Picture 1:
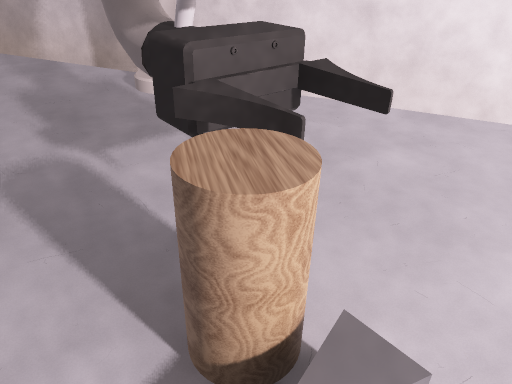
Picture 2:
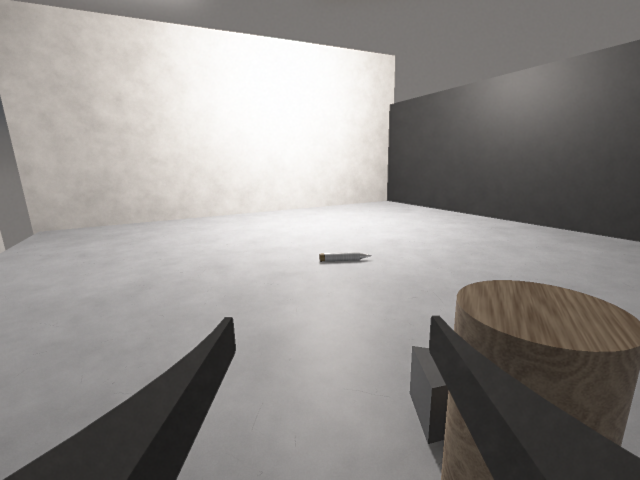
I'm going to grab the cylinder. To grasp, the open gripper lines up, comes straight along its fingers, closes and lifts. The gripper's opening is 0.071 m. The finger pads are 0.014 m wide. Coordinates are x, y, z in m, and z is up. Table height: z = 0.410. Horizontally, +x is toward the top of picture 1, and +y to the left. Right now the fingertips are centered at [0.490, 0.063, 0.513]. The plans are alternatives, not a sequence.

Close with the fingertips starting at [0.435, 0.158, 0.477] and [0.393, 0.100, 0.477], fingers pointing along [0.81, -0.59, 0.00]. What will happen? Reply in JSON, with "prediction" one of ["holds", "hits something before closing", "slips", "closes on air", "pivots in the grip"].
{"prediction": "slips"}

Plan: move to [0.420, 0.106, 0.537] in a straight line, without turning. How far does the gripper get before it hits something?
About 0.016 m

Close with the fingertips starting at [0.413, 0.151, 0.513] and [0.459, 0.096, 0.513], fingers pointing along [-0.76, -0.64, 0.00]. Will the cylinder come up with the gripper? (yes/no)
yes

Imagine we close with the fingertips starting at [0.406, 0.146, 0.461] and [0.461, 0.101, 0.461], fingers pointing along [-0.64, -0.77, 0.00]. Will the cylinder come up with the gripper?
Yes.

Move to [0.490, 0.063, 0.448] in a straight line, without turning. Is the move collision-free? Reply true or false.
true

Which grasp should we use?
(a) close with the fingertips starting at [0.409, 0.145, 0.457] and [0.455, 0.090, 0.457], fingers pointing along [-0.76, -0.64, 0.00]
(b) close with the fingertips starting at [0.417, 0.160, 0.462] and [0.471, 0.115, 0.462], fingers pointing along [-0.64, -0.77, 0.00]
(a)

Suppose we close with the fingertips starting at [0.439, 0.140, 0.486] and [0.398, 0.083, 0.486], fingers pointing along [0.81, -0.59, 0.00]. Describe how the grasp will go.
A finger hits the cylinder on the way in.

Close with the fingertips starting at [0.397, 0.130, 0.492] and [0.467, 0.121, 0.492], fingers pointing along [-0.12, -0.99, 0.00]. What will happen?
It's held firmly, and lifts cleanly.

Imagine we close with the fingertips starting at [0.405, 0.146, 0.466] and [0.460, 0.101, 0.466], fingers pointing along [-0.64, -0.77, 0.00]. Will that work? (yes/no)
yes

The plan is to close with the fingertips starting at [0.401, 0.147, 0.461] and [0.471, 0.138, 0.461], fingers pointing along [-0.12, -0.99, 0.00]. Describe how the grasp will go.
A finger catches its edge, and pushes it aside.
